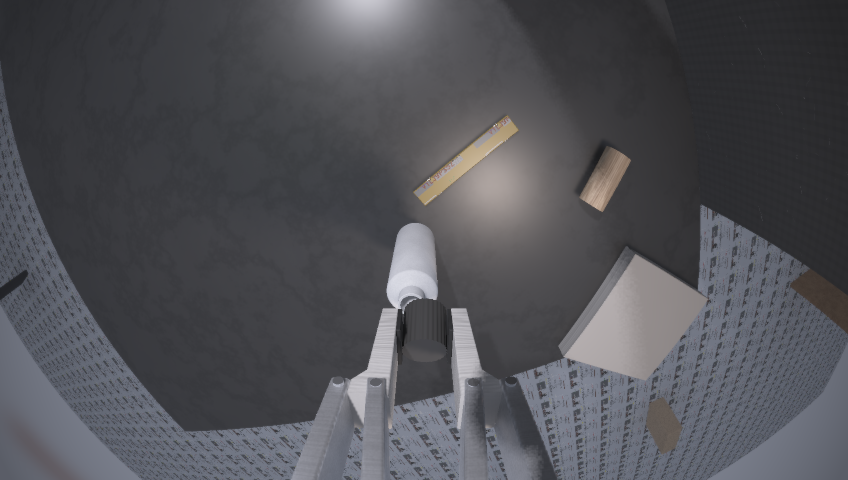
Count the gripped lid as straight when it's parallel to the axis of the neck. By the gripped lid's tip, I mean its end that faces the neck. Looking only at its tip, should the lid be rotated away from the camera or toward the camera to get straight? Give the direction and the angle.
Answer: Away from the camera, 18°
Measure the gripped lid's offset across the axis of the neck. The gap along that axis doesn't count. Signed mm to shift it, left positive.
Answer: 8.2 mm
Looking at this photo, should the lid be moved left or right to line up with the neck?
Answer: It should be moved left.
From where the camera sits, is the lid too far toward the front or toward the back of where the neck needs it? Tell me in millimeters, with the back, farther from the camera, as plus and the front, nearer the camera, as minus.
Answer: -4.3 mm
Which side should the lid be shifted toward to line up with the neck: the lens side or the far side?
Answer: the far side
